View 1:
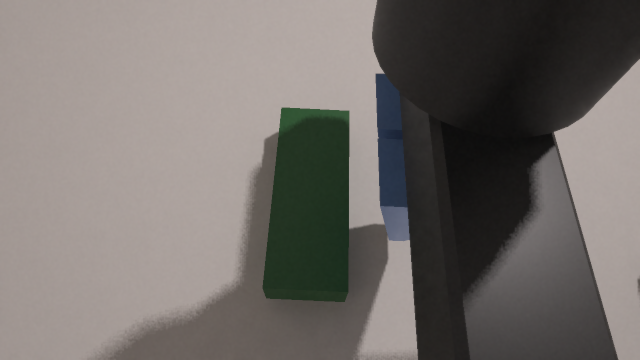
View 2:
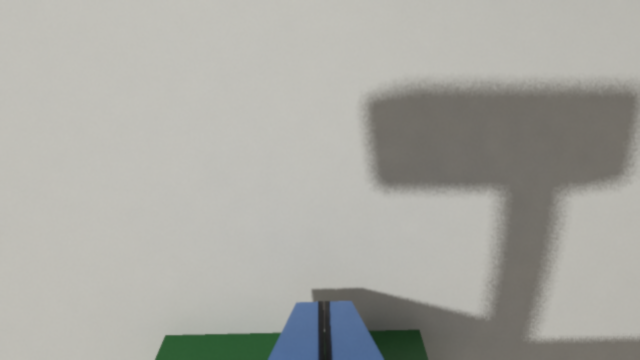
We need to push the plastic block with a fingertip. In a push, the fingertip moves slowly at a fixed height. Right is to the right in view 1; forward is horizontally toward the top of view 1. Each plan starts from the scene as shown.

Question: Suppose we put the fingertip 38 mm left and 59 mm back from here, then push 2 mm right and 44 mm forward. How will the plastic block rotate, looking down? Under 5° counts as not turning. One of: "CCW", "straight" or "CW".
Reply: straight

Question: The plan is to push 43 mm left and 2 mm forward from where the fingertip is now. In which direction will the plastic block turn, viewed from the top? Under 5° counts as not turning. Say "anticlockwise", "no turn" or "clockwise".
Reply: clockwise

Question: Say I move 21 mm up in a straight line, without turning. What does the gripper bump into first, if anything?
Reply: Nothing

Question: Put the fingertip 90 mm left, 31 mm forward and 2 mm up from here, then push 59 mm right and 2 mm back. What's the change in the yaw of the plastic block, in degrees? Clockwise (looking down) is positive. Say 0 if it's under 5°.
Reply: 25

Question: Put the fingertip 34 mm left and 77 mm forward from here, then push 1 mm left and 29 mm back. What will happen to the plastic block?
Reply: It slides along with almost no turn.

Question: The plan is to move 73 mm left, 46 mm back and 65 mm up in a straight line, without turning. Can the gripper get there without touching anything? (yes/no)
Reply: yes
